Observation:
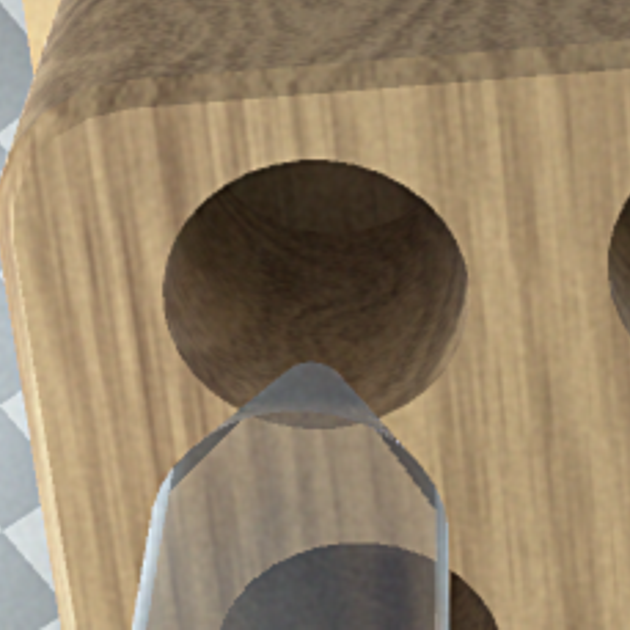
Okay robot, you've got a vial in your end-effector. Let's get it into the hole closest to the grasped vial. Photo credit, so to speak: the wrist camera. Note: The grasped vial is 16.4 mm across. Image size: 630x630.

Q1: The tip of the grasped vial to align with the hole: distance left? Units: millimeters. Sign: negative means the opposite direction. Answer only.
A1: 0.2
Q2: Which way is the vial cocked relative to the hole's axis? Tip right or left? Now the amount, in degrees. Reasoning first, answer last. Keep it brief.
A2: Tip at [311, 391]
20 mm back along its center line: [294, 600]
If it were straight, that would be at [294, 600]
The difference has a component of 0.1 px left
At about 18.96 px/mm, that's 0.1 / 18.96 = 0.0 mm
Its rear end leans asin(0.0 / 20) = 0° that way
So: 0°
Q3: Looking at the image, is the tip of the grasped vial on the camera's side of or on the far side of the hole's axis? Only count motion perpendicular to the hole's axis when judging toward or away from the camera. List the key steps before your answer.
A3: Tip at [311, 391], hole at [316, 297]
Gap along the axis ≈ 8.6 mm
Pushed straight in, it lands at [317, 316]
Its miss has a component of 19.6 px away from the camera
Scale that way ≈ 13.87 px/mm
Offset = 19.6 / 13.87 = 1.4 mm
So: Far side
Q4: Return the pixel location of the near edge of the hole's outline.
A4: [327, 160]
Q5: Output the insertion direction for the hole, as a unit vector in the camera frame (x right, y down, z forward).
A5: [-0.01, -0.34, 0.94]
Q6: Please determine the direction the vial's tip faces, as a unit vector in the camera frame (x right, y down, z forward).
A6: [-0.01, -0.34, 0.94]
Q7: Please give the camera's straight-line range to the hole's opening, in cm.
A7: 16.6 cm
